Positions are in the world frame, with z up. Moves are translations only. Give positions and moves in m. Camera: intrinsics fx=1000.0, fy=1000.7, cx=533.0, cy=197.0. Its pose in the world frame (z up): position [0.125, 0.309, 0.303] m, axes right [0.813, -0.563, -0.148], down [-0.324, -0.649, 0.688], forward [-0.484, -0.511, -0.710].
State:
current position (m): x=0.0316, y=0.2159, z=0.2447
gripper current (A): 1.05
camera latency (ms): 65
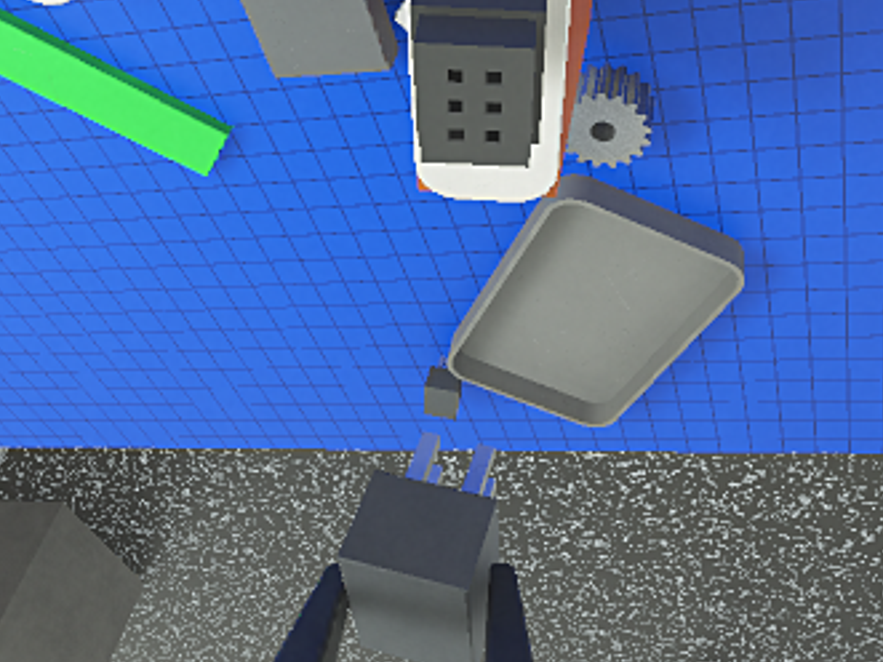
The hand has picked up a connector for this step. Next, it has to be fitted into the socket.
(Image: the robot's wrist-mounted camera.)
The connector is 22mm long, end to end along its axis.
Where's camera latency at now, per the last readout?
65 ms
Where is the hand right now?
x=0.0316, y=0.2159, z=0.2447
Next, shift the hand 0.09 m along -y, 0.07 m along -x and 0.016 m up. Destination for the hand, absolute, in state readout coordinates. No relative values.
x=-0.0384, y=0.1259, z=0.2607
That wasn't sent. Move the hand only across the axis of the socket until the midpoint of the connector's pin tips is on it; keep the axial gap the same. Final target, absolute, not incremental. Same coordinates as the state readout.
x=0.0254, y=0.2156, z=0.2453
